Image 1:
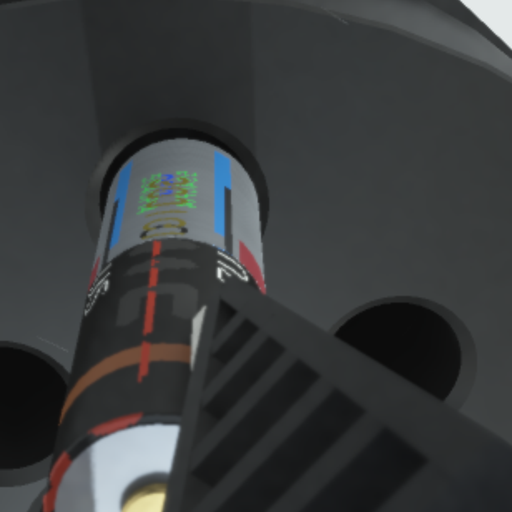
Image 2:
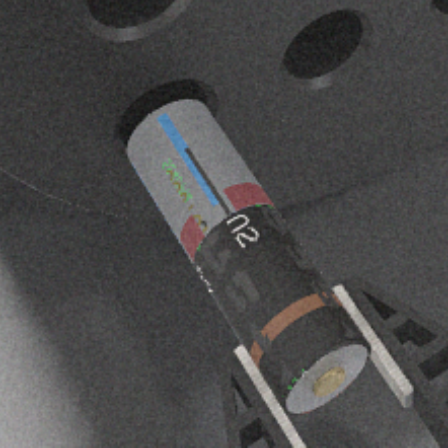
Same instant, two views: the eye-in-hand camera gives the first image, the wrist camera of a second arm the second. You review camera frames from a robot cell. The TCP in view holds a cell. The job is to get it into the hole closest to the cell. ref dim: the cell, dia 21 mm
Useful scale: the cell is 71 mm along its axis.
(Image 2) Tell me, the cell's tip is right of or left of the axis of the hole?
left
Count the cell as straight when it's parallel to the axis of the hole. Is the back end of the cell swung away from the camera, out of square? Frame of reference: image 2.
Yes
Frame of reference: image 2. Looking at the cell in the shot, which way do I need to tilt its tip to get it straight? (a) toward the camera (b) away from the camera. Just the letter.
b
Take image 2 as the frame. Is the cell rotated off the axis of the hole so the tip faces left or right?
left
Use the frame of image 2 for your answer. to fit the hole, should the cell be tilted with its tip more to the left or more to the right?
right
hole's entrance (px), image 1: (177, 208)
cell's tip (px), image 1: (182, 211)
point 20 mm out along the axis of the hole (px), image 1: (184, 264)
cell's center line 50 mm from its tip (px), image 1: (170, 397)
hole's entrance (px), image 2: (166, 121)
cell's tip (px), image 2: (167, 132)
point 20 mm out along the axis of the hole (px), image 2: (201, 183)
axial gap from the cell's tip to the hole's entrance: 0.3 cm
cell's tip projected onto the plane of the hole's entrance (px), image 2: (162, 123)
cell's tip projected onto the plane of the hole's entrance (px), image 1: (181, 203)
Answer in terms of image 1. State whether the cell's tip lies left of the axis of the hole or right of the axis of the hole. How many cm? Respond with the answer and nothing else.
right, 0.1 cm
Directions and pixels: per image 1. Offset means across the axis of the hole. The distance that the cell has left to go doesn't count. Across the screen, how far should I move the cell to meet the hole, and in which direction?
1 mm to the left
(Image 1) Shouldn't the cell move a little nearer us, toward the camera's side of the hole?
No
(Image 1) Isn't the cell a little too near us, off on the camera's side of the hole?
Yes
